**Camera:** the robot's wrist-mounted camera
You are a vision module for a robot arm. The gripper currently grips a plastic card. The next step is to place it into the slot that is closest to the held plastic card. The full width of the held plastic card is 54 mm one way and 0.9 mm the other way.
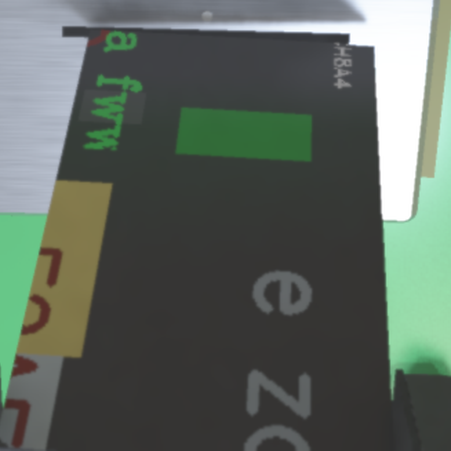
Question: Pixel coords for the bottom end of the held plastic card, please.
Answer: [232, 38]

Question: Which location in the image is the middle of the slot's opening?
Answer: [206, 35]

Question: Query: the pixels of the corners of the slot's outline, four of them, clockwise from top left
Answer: [62, 25], [350, 32], [349, 43], [62, 37]

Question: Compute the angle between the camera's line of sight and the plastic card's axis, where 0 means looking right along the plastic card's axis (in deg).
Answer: 42 degrees

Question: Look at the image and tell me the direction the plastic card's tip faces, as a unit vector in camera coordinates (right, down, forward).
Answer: [0.05, -0.67, 0.74]

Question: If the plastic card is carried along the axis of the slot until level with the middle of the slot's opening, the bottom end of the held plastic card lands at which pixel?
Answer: [232, 31]

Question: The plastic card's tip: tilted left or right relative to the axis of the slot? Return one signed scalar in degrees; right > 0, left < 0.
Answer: 4

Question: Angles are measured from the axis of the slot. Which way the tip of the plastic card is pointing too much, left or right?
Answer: It points too much to the right.

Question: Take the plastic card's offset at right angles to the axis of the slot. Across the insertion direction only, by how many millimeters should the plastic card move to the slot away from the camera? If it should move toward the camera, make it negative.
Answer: +0.6 mm

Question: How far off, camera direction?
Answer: 0.6 mm too close to the camera.

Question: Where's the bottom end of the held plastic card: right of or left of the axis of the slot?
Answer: right

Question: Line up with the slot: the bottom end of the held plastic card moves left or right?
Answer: left

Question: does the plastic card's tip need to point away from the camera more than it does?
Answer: yes
